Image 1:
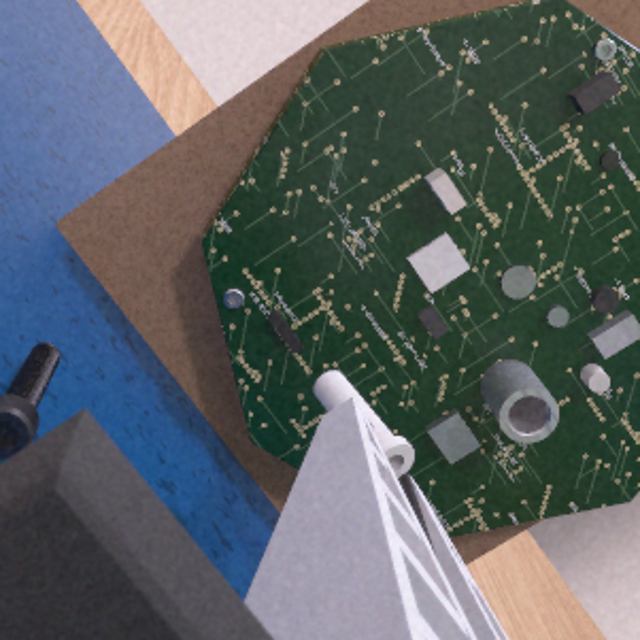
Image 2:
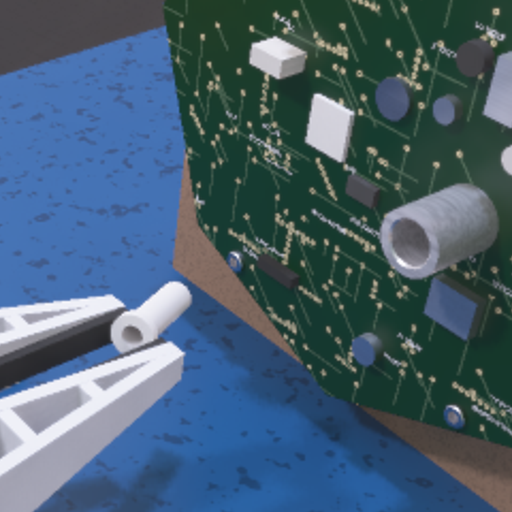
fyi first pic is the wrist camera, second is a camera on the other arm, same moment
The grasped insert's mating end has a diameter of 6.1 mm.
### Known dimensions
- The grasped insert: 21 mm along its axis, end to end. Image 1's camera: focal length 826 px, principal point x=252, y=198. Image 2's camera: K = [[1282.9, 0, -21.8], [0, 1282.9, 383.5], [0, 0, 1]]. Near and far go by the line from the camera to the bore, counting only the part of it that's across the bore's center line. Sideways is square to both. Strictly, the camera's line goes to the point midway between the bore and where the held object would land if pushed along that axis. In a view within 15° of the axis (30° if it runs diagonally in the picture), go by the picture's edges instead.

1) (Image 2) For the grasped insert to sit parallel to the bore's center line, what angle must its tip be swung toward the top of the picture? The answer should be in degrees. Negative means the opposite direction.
-10

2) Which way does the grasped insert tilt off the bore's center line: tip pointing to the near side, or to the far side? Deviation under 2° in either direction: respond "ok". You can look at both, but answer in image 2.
Far side

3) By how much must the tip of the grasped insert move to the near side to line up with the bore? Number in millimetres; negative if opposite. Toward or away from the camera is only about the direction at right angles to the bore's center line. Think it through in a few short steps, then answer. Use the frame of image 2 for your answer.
Image 2: tip at x=175, y=297, bore at x=408, y=243
Image 1: tip at x=328, y=384, bore at x=529, y=416
Let g be the gap along the axis, d the offset away from image 2's camera, and s the offset downward in image 2
s ≈ -7.1 mm
In image 2 it looks 41.9 mm out along the axis: 0.72 g + 0.69 d + 0.02 s = 41.9
In image 1 it looks -21.8 mm out along the axis: 0.54 g - 0.6 d + 0.6 s = -21.8
Solving: g = 16.3 mm, d = 43.9 mm
Answer: +43.9
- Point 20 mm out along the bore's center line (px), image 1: x=566, y=469
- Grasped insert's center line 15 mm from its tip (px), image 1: x=373, y=440
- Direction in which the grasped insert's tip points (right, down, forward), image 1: [-0.42, -0.44, 0.79]
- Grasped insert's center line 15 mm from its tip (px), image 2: x=144, y=325
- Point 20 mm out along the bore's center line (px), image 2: x=318, y=282
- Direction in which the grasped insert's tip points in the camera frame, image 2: [0.49, -0.39, 0.78]
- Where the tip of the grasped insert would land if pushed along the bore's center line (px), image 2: x=240, y=270
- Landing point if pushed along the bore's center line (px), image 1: x=321, y=348

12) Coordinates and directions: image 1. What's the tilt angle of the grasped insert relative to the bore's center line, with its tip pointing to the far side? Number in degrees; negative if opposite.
-25

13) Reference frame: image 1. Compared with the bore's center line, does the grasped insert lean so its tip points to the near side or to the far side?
Near side
